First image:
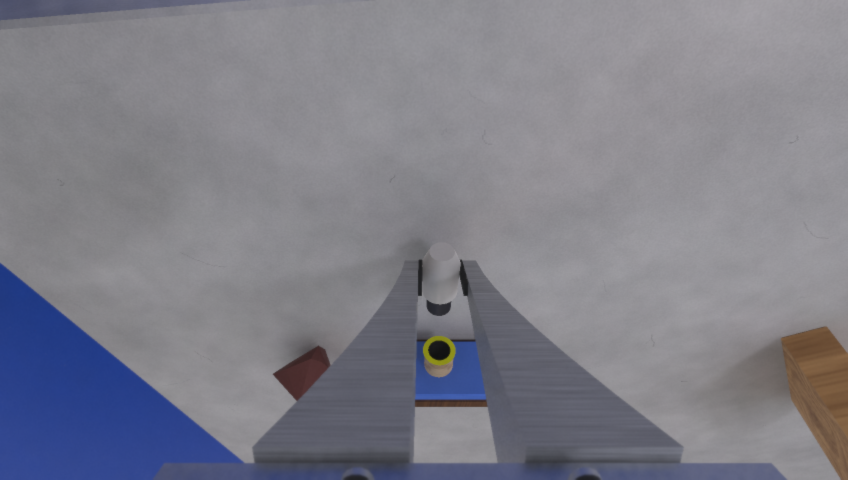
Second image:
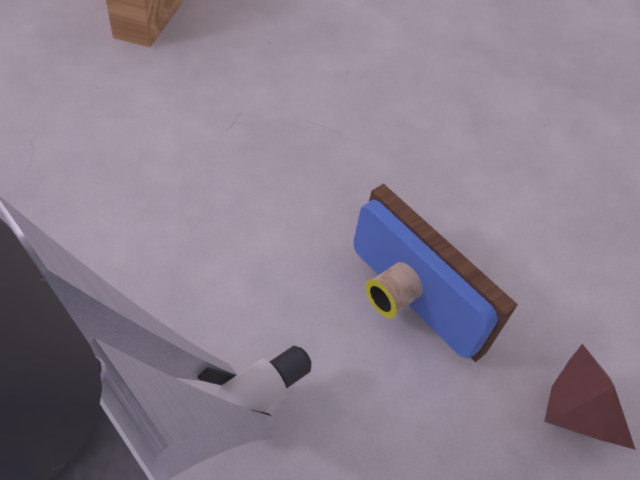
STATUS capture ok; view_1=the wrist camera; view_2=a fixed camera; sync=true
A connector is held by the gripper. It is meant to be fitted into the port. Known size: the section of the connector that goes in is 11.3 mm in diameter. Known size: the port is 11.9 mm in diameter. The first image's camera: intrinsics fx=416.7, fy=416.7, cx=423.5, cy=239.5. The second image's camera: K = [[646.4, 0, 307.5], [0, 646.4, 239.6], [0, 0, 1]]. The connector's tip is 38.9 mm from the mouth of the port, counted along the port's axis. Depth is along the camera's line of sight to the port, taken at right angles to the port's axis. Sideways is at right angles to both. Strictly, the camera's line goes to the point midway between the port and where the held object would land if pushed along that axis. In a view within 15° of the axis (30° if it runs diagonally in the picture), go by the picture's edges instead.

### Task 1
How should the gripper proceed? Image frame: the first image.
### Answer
Shift the connector 1.5 mm right. Then slide it straight in.
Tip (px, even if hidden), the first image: (438, 307)
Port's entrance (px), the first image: (439, 350)
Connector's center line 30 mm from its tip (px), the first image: (441, 266)
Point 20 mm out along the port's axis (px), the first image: (440, 329)
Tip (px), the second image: (304, 356)
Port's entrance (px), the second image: (380, 298)
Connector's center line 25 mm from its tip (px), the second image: (248, 395)
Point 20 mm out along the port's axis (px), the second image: (341, 326)
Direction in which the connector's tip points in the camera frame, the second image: [0.78, -0.46, 0.43]
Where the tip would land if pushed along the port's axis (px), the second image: (383, 301)
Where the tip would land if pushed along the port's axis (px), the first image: (436, 350)
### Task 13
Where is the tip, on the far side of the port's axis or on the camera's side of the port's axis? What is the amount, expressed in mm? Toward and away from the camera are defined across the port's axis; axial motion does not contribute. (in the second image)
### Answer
Camera's side, 0.4 mm
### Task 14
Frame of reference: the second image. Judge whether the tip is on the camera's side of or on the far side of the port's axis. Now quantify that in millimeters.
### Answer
Camera's side, 0.4 mm
